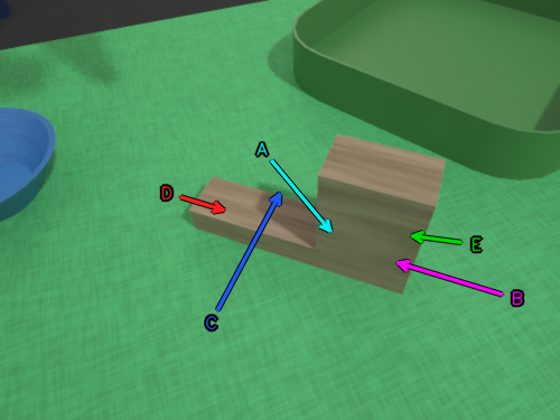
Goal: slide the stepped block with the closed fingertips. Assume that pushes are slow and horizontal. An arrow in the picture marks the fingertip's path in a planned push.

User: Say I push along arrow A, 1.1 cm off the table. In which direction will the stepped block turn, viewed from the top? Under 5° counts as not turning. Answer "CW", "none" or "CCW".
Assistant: CCW
